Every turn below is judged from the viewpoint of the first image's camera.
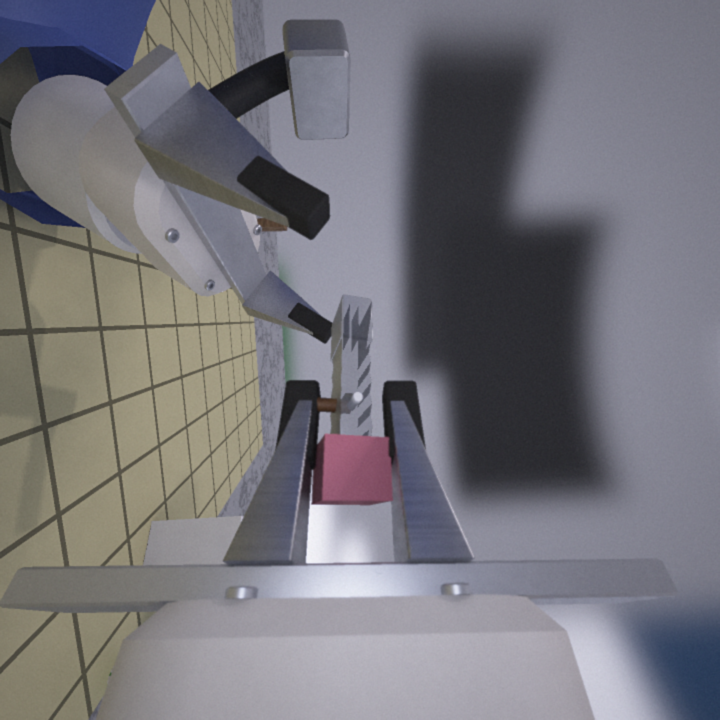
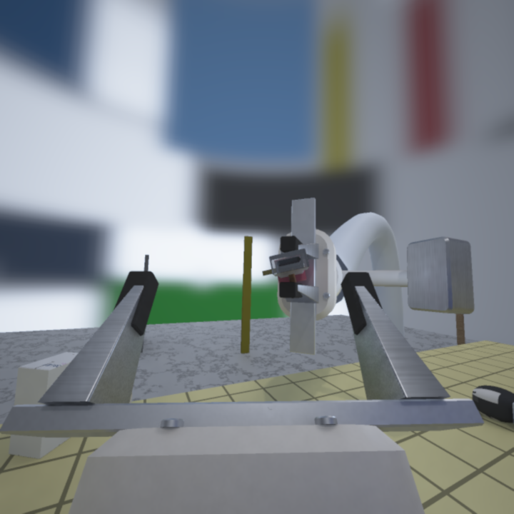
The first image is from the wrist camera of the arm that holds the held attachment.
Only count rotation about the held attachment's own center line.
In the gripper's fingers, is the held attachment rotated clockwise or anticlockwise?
Clockwise
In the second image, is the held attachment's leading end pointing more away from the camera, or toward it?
Toward
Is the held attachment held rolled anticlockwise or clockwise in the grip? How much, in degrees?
Clockwise, 14°
